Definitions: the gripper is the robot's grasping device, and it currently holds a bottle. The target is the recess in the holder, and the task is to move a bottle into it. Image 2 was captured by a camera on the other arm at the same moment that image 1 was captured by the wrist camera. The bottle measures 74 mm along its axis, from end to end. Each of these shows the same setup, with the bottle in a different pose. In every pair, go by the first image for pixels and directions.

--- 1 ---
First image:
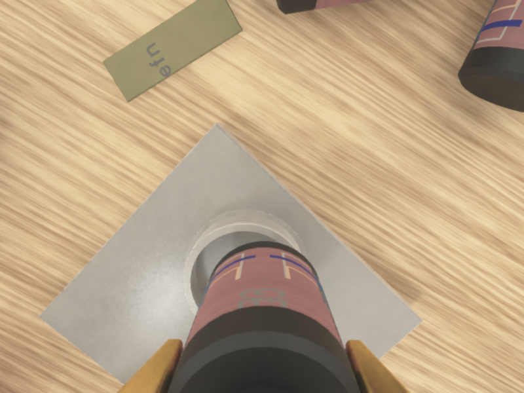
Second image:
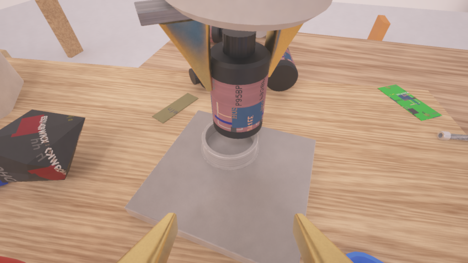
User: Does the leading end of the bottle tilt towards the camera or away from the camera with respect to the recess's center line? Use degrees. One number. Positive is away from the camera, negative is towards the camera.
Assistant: 1
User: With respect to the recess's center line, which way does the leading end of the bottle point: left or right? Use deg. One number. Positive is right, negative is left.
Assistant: 0
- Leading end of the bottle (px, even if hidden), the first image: (264, 293)
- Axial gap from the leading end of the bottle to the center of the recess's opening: 10.9 mm

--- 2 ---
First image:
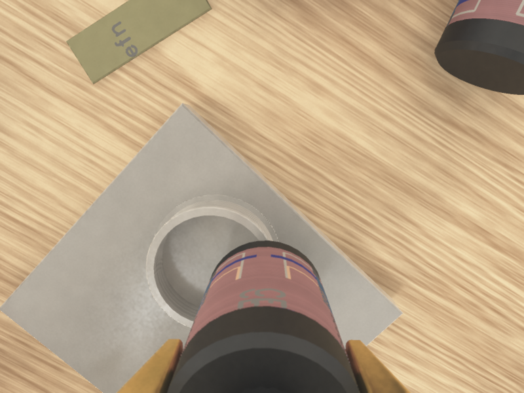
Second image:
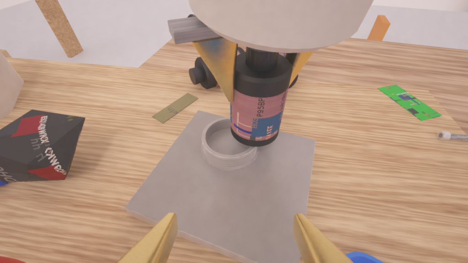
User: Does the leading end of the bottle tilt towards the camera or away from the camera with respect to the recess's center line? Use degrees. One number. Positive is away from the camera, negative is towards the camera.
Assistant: 0
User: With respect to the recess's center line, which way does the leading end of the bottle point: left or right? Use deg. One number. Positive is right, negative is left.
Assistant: 0
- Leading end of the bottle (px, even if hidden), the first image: (265, 293)
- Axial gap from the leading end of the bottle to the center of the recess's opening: 4.5 mm

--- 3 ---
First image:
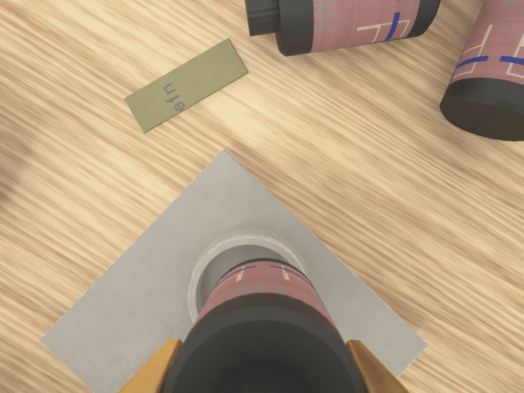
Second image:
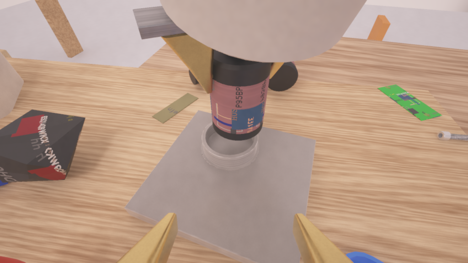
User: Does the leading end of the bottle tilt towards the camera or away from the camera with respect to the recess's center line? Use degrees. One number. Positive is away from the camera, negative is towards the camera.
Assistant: 0
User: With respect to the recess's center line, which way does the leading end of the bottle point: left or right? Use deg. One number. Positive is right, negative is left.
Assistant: 0
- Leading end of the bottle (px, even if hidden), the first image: (264, 313)
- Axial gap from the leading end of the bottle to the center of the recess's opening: 13.0 mm

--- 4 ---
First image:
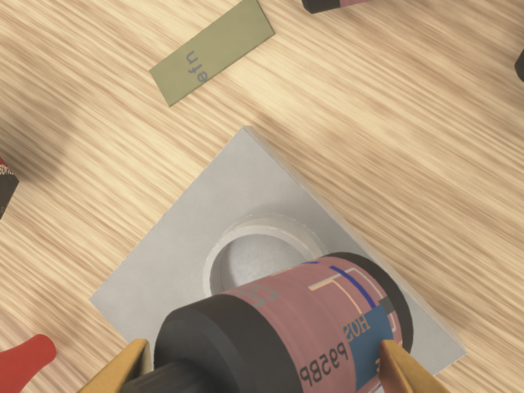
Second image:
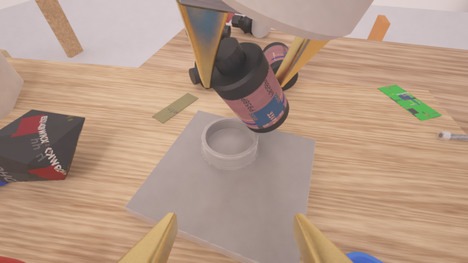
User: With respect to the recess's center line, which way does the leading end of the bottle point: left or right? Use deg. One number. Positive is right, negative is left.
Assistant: 30
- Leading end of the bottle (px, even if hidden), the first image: (354, 311)
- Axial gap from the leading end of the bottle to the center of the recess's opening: 12.4 mm

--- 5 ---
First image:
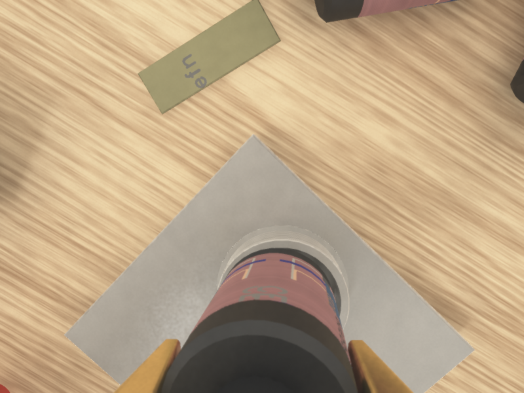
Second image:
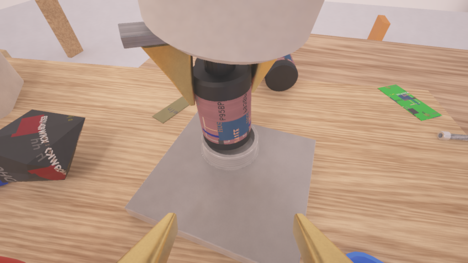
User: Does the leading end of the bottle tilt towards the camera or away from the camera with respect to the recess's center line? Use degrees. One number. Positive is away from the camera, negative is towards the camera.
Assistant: 2
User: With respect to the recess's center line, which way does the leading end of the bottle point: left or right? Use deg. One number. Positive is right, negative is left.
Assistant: 3
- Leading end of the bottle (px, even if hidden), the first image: (277, 301)
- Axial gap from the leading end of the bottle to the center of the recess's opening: 1.3 mm

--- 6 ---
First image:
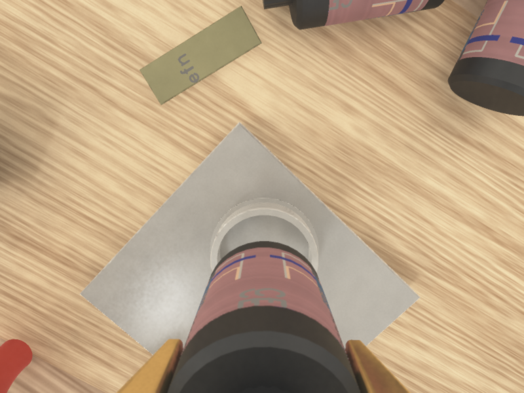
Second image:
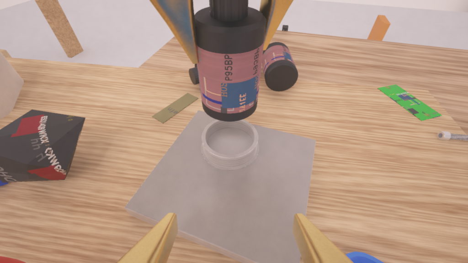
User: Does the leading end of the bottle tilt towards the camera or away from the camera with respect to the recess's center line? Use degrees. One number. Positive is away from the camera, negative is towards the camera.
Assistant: 0
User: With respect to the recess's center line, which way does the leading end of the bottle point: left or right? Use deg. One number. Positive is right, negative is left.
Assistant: 0
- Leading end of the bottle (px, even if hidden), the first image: (264, 293)
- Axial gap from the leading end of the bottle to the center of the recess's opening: 33.0 mm
